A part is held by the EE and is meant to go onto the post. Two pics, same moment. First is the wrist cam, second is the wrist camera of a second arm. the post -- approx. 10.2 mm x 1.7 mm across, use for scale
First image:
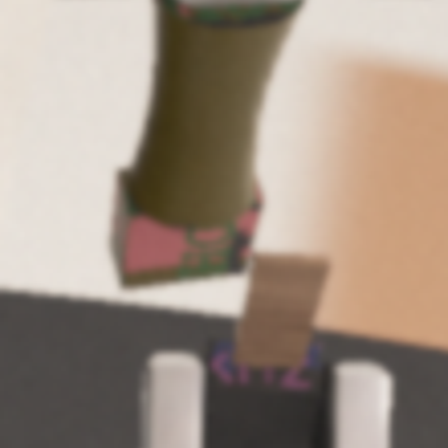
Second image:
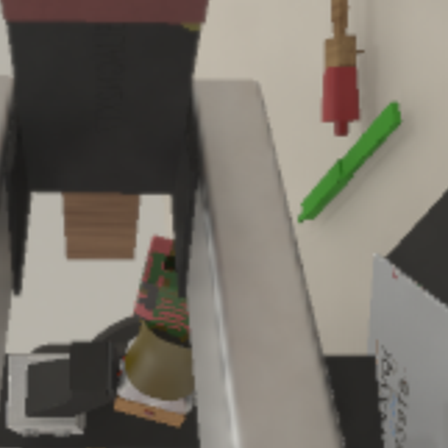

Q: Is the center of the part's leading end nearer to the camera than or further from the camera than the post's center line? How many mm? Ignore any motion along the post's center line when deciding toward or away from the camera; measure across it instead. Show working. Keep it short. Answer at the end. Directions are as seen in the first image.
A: The first image: leading end at [176, 259], post at [292, 256]
The second image: leading end at [200, 270], post at [100, 255]
Let g be the gap along the axis, d the offset away from the first image's camera, and s the offset to the right in the first image
s ≈ -14.5 mm
In the first image it looks -3.8 mm out along the axis: 0.59 g + 0.81 d + 0.06 s = -3.8
In the second image it looks 1.9 mm out along the axis: 0.4 g - 0.91 d + 0.14 s = 1.9
Solving: g = 0.6 mm, d = -4.1 mm
=> 4.1 mm nearer

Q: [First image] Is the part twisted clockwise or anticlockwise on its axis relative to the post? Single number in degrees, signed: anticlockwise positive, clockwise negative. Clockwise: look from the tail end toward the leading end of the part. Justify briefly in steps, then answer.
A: Across its leading end, its midline runs from [113, 268] to [239, 251]
Matched to the post, that would run from [111, 255] to [241, 264]
So it's rolled about 14° anticlockwise
=> 14

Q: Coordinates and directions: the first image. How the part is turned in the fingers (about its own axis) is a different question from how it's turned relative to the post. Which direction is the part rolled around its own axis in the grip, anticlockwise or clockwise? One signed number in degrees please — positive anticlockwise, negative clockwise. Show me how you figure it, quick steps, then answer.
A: Across its leading end, its midline runs from [113, 268] to [239, 251]
Square in the fingers, that would run from [111, 256] to [241, 263]
So it's rolled about 13° anticlockwise
=> 13

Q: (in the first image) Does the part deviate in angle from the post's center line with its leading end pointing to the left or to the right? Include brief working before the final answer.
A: Leading end at [176, 259]
30 mm back along its center line: [205, 107]
If it were straight, that would be at [193, 106]
The difference has a component of 12.0 px to the right
At about 9.31 px/mm, that's 12.0 / 9.31 = 1.3 mm
Its tail end leans asin(1.3 / 30) = 2° that way, so its leading end points to the left
=> left

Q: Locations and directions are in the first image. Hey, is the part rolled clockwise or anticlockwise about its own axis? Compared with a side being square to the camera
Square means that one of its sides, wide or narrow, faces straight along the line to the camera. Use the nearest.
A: anticlockwise
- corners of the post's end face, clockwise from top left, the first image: [256, 251], [328, 256], [328, 261], [256, 256]
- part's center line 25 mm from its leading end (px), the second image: [178, 325]
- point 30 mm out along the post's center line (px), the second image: [99, 322]
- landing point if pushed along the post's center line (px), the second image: [200, 269]
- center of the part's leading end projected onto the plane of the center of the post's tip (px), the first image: [176, 261]

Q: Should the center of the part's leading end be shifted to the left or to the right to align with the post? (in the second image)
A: left

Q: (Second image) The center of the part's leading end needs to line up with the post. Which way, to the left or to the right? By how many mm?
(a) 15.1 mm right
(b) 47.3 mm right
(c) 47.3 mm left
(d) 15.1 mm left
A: d
